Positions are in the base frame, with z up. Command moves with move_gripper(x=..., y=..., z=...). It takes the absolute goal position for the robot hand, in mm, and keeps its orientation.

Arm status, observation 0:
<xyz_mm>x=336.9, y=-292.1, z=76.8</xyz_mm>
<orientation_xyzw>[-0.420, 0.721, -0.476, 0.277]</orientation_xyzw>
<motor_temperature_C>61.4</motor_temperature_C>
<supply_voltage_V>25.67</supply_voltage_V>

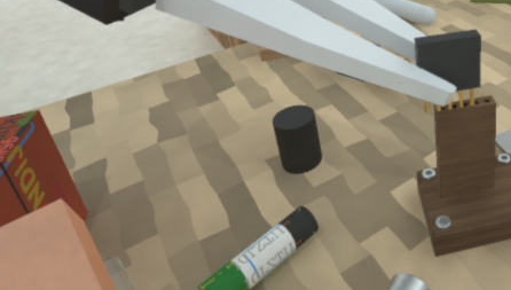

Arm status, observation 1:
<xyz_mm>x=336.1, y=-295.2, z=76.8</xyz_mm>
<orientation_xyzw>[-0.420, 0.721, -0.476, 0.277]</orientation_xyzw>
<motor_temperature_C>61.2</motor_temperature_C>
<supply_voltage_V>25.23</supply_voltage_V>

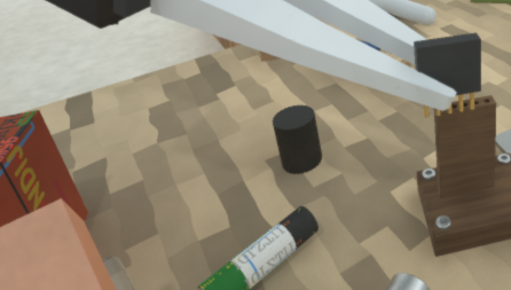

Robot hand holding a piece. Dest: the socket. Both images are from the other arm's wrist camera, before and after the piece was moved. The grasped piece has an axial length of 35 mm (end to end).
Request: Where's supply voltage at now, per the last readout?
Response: 25.23 V
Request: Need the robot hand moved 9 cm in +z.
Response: move_gripper(x=336.1, y=-295.2, z=166.8)
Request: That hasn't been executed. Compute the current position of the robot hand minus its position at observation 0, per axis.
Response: x=-0.8, y=-3.1, z=0.0
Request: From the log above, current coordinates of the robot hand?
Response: x=336.1, y=-295.2, z=76.8
